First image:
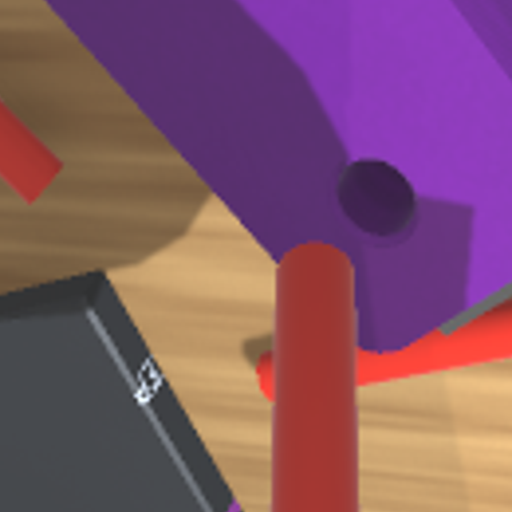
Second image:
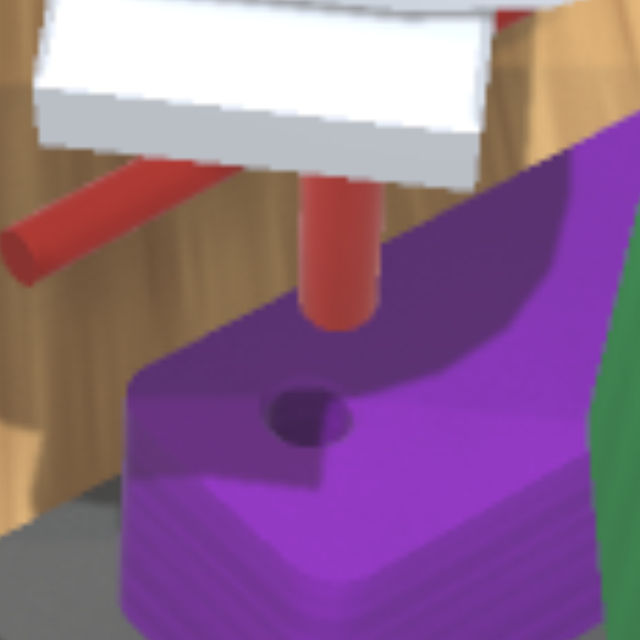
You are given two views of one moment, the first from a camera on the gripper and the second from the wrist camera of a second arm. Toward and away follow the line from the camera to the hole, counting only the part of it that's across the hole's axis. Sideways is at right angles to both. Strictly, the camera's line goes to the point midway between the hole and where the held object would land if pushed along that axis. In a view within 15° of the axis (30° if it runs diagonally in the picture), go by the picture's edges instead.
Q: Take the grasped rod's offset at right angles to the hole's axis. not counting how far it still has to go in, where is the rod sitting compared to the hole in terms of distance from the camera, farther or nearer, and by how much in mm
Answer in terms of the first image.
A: nearer, 1.0 mm
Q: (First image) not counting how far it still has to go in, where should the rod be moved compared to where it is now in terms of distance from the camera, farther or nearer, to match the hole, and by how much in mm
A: farther, 1.0 mm
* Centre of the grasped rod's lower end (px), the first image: (315, 277)
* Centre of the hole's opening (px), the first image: (373, 202)
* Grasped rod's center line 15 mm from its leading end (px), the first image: (315, 418)
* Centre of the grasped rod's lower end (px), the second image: (338, 295)
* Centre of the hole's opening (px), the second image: (309, 411)
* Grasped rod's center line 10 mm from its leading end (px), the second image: (340, 232)
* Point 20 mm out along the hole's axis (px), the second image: (327, 212)
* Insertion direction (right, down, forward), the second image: [-0.01, 0.72, 0.69]
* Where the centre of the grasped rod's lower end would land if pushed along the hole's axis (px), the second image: (327, 410)
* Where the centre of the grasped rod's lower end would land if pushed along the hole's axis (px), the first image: (370, 186)
